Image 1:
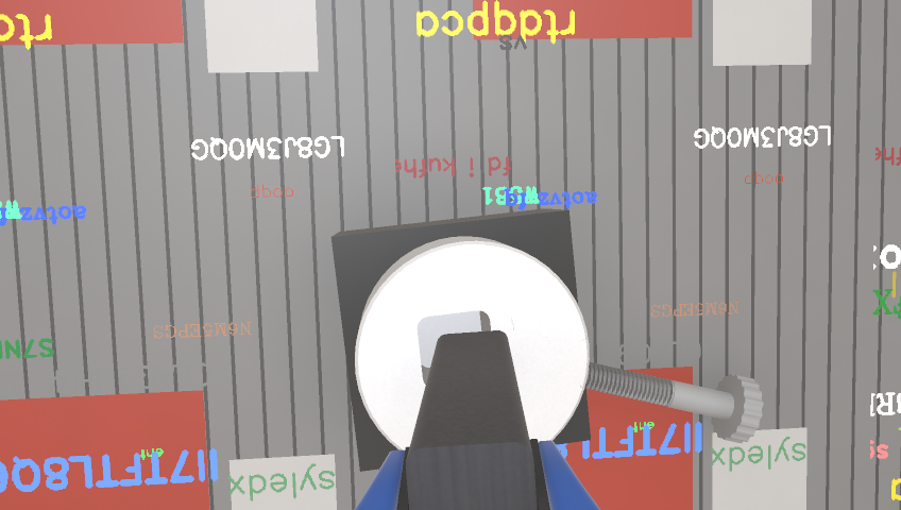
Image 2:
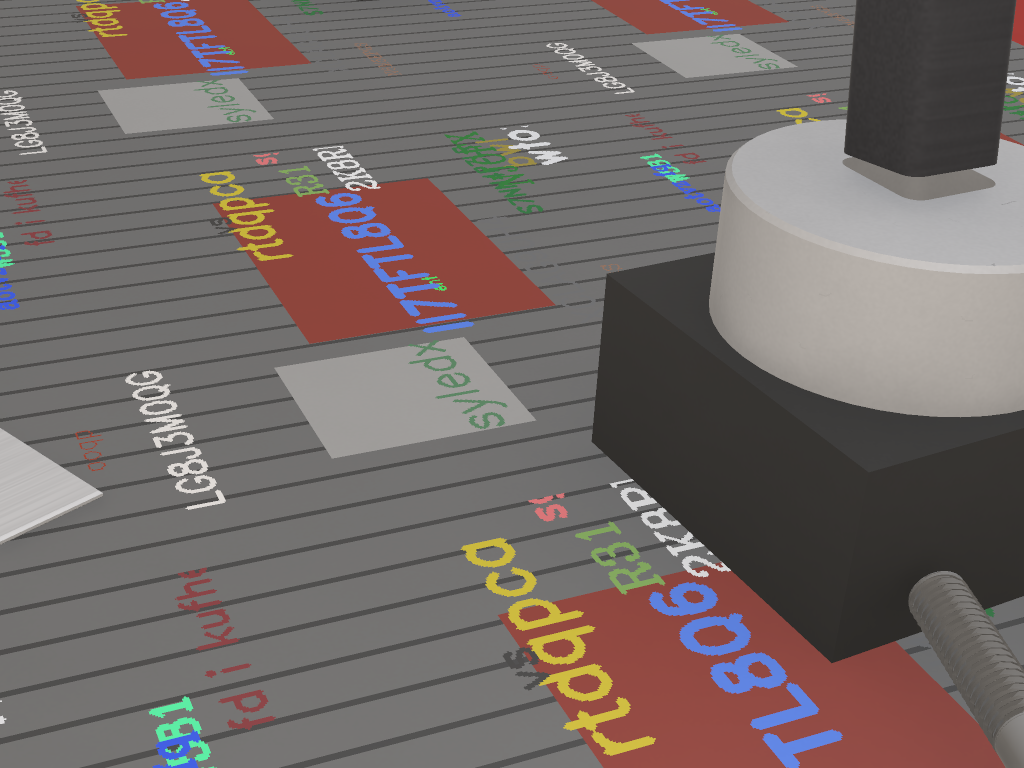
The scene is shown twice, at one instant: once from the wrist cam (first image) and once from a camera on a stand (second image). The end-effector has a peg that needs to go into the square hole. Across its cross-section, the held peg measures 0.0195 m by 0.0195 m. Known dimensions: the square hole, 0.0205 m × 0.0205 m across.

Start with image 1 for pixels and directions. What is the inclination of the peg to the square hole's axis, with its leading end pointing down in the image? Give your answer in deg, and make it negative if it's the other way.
-1

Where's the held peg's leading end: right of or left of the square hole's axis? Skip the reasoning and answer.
Right

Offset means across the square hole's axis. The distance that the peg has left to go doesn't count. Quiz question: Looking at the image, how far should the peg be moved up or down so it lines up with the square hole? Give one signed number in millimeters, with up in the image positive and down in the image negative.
+4 mm

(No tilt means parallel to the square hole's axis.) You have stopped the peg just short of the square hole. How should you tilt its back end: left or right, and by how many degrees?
Right, 7°

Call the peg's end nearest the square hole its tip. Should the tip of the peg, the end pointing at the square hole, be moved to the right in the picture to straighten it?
No

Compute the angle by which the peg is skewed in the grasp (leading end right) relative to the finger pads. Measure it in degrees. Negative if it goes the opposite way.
0

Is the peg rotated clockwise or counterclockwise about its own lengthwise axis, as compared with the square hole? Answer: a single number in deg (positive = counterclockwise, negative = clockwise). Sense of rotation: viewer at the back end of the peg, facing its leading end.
-2

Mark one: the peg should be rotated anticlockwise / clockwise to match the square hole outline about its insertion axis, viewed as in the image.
anticlockwise
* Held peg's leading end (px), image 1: (474,367)
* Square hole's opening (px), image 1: (456,349)
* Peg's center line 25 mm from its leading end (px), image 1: (474,392)
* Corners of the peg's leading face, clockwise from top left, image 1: (435,334), (507,329), (512,399), (441,404)
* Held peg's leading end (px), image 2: (919,157)
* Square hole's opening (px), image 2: (918,172)
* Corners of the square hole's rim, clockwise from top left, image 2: (834,160), (923,145), (1003,185), (912,202)
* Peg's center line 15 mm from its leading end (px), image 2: (928,68)
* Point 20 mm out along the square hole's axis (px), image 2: (939,60)
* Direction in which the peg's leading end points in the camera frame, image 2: [0.01, 0.92, 0.40]
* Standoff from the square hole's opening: 5 mm
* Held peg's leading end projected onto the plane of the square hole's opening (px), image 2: (914,184)
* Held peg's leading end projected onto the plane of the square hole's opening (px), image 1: (472,363)
